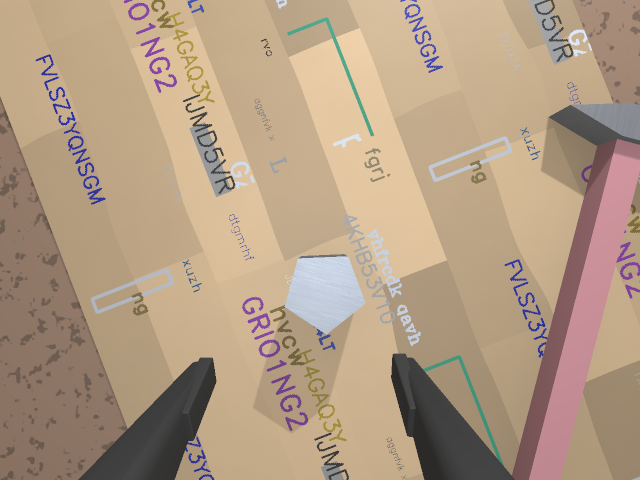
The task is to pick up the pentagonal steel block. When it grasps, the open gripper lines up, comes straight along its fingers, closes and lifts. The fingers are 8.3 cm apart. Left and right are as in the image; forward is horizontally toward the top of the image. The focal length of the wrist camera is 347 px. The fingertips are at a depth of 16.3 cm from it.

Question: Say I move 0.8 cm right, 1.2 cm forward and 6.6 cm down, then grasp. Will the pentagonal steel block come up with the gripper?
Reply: No

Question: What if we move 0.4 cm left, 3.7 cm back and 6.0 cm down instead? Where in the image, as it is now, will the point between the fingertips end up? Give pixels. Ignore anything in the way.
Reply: (301, 391)

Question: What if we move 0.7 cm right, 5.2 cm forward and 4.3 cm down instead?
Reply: (319, 254)
